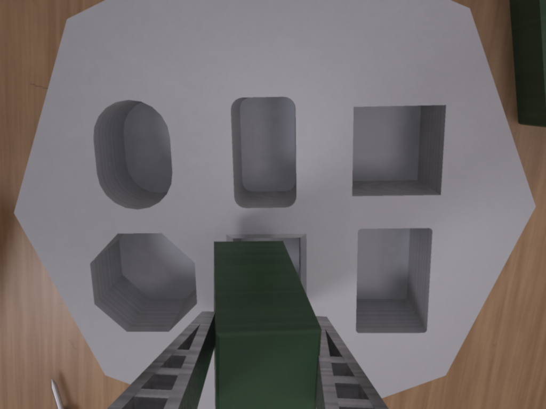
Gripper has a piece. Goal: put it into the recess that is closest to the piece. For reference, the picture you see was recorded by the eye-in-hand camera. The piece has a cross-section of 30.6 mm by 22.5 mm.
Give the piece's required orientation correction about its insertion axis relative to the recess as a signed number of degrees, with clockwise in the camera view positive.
-3°

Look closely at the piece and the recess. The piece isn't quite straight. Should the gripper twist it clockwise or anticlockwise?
anticlockwise

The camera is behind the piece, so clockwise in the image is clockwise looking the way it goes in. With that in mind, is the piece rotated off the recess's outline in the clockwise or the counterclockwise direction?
It's rotated off in the clockwise direction.

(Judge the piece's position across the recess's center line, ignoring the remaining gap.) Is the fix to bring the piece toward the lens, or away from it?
Away from the lens, 2.1 mm.

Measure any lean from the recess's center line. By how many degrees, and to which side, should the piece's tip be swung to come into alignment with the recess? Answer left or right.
9 degrees, right

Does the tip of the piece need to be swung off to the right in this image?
Yes.

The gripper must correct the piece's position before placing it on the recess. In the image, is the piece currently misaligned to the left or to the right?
To the left

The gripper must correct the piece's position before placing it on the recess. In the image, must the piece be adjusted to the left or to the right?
To the right

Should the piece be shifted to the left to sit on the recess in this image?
No
